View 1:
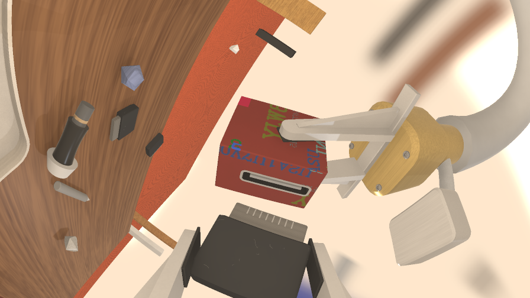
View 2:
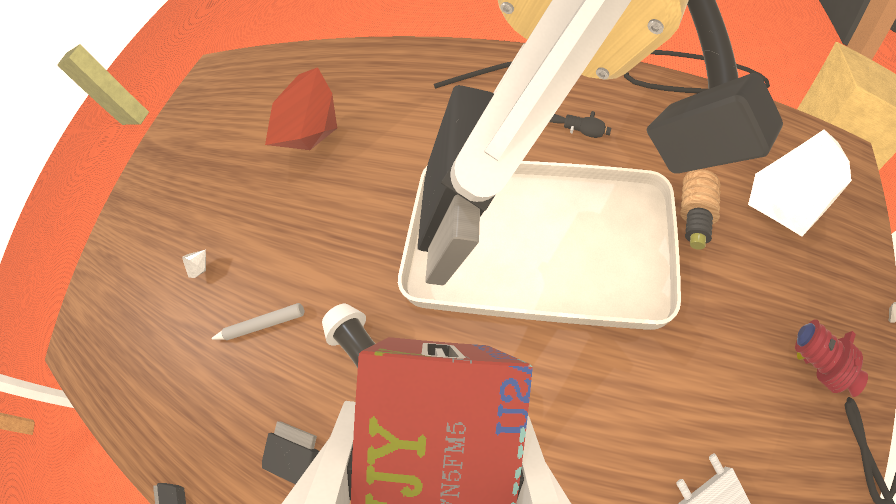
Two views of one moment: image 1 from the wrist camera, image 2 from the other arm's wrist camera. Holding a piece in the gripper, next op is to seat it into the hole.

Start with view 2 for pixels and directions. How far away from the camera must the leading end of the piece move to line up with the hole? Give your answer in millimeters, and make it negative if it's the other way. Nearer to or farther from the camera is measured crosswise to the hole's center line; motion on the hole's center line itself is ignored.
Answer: 0.2

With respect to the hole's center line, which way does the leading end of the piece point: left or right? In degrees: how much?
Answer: Right, 1 degree

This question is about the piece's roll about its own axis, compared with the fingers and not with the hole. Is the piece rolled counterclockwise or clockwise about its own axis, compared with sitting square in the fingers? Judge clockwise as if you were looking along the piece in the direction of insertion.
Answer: Counterclockwise

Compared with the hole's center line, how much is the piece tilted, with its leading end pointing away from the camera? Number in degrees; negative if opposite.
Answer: -11

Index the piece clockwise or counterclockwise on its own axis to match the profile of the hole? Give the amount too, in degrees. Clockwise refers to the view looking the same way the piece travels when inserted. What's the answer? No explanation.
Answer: Clockwise, 9 degrees
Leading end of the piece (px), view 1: [271, 217]
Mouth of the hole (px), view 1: [275, 183]
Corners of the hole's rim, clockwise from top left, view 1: [243, 171], [309, 188], [305, 195], [241, 178]
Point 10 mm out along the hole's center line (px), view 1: [273, 200]
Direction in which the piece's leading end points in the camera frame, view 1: [0.34, -0.61, 0.72]
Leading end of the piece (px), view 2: [447, 265]
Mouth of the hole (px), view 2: [440, 349]
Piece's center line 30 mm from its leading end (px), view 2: [455, 156]
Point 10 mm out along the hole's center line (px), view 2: [444, 305]
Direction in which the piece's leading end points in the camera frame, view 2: [-0.07, 0.94, -0.34]
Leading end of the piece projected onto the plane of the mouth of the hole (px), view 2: [440, 349]
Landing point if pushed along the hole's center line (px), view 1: [276, 183]
